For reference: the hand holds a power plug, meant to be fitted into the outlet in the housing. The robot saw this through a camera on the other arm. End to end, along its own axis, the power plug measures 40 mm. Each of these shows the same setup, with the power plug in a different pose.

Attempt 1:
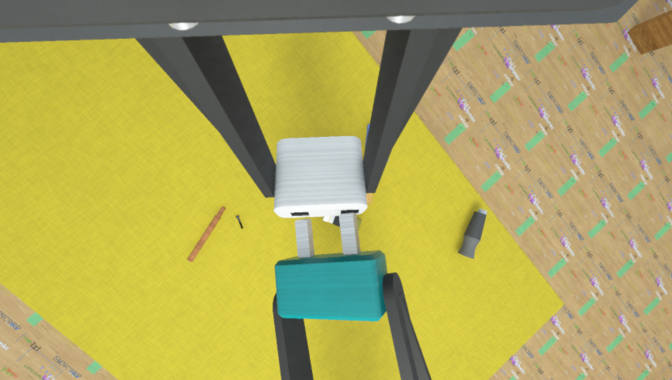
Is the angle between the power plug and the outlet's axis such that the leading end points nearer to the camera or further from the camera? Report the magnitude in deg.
14 degrees nearer

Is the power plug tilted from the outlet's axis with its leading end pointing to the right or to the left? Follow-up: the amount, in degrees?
4 degrees left

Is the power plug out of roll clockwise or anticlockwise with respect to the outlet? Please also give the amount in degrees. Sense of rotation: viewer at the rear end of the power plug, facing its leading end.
26 degrees anticlockwise

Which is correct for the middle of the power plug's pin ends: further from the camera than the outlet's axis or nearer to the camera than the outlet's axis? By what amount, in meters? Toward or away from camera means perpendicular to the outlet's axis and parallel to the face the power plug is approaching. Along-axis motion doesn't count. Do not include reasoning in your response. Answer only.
0.0003 m further

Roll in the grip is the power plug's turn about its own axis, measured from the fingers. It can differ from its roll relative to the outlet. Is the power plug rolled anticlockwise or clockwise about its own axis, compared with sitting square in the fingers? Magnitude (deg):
1 degree anticlockwise
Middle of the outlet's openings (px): [324, 212]
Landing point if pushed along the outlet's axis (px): [324, 213]

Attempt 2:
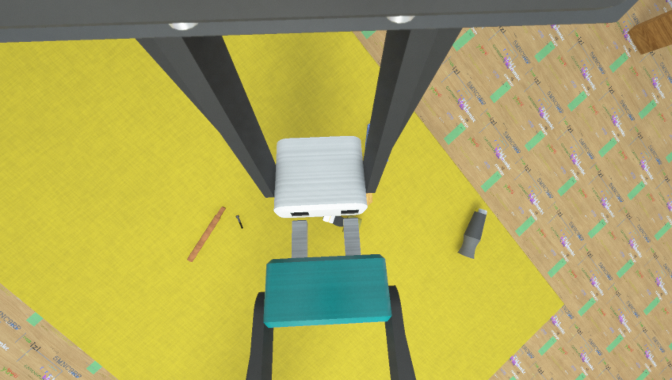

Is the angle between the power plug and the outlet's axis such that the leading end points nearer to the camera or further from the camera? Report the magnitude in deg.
0 degrees

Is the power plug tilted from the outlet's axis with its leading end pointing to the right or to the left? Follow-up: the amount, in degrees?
0 degrees

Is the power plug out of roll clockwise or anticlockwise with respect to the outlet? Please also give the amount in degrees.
0 degrees

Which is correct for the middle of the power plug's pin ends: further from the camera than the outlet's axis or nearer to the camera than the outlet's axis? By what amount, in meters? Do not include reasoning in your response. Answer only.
0.0000 m

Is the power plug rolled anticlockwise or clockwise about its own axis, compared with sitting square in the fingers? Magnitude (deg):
0 degrees
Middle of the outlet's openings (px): [324, 212]
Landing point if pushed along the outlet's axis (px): [324, 212]

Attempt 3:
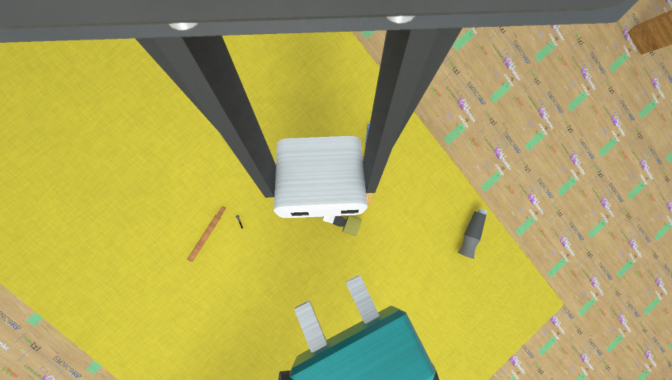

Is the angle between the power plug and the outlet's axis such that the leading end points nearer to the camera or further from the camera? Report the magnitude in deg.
4 degrees nearer

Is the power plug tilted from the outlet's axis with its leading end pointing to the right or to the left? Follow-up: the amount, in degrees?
23 degrees left

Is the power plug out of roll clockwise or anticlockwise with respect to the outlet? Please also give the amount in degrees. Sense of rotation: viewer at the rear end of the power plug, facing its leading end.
1 degree anticlockwise

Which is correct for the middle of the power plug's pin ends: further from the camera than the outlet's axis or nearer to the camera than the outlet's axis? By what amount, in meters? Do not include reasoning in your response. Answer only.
0.0000 m
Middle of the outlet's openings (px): [324, 212]
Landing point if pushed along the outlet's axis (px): [324, 212]

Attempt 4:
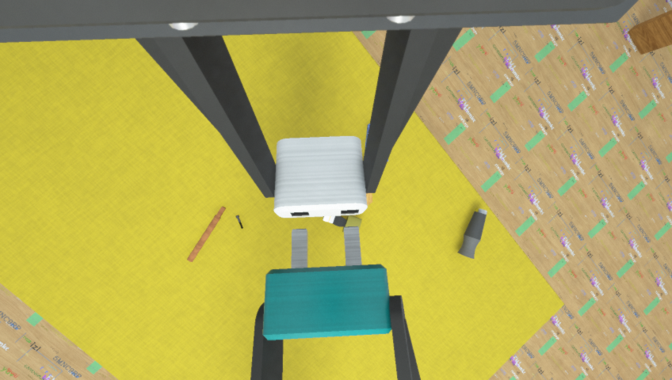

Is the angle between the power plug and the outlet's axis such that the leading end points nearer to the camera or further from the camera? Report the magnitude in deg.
0 degrees

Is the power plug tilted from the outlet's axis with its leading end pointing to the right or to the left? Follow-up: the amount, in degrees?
0 degrees

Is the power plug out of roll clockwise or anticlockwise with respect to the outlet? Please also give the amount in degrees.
0 degrees

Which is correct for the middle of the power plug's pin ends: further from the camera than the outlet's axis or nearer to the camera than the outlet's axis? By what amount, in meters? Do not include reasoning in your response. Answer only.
0.0001 m nearer

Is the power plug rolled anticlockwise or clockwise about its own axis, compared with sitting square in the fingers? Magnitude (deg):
16 degrees clockwise
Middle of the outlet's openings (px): [324, 212]
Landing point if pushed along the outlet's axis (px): [324, 212]

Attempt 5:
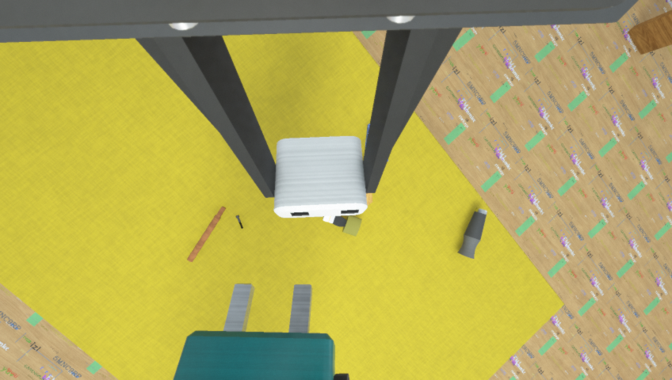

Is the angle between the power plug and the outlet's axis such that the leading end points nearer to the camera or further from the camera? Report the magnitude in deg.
14 degrees further

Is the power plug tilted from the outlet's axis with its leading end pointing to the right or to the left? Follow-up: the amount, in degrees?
6 degrees right

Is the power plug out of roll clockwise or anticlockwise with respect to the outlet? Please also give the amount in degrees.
2 degrees anticlockwise

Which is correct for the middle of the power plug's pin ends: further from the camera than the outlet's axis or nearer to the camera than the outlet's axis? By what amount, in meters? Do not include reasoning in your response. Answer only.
0.0047 m nearer
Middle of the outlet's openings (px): [324, 212]
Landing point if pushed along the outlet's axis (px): [277, 209]

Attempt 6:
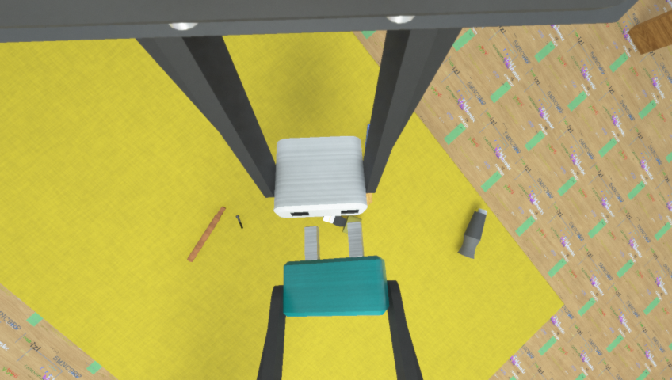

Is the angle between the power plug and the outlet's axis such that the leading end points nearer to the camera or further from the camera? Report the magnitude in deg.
5 degrees nearer

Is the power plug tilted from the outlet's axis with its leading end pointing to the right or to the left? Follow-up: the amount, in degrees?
0 degrees

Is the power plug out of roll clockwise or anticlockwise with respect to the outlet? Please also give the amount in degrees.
16 degrees anticlockwise

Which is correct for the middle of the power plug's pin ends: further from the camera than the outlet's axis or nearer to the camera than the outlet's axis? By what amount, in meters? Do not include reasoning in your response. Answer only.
0.0158 m further

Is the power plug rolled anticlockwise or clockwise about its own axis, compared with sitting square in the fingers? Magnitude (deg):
16 degrees anticlockwise
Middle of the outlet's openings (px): [324, 212]
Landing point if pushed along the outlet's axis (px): [332, 222]
